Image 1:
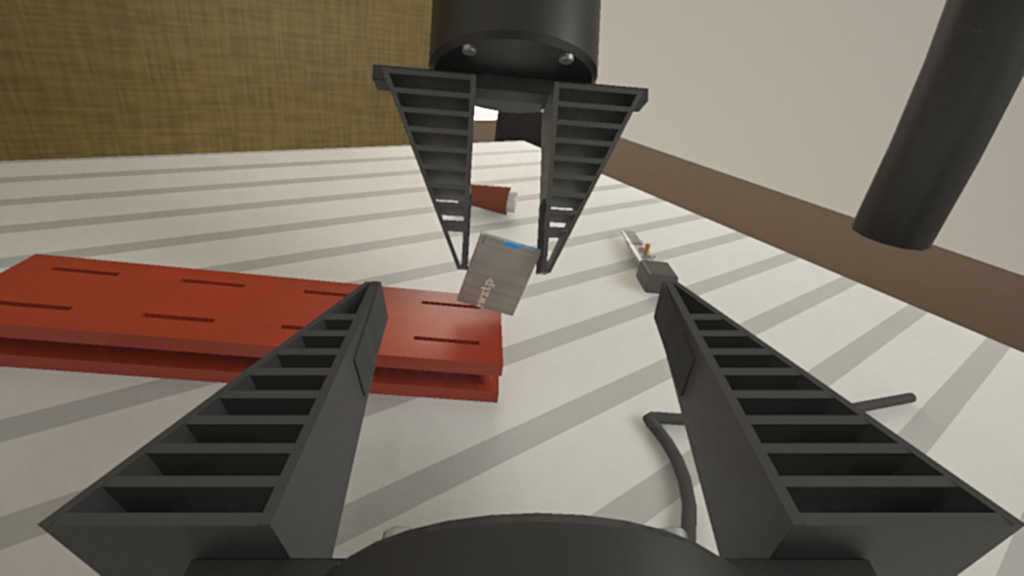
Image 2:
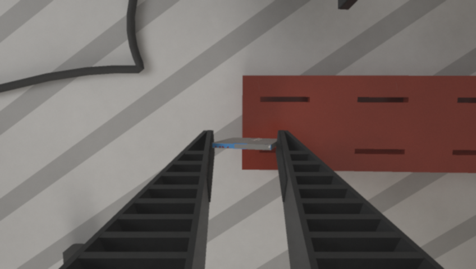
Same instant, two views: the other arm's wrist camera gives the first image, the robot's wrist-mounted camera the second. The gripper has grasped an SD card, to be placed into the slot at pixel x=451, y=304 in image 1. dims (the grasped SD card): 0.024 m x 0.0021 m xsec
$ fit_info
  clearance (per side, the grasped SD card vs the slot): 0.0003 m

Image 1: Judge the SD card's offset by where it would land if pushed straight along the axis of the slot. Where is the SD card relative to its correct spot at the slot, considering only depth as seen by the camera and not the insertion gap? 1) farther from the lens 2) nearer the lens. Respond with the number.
2

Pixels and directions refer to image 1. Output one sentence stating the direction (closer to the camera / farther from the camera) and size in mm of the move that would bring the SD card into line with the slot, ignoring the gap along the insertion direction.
Move it 5.3 mm farther from the camera.

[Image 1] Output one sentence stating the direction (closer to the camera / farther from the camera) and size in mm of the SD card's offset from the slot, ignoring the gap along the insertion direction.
The SD card is 5.3 mm closer to the camera.

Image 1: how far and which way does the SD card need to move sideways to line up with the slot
14.0 mm left

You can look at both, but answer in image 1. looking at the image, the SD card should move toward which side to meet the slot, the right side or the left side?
the left side

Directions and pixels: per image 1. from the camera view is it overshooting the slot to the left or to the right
to the right

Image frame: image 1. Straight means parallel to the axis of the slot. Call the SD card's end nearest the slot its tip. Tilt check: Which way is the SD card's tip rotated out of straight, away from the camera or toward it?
The tip is rotated 4° away from the camera.

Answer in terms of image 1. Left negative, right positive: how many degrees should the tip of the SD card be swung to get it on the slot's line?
12°

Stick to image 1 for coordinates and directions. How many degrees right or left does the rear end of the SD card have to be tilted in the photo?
12° left.

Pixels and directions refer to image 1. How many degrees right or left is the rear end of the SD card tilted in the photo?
12° right.
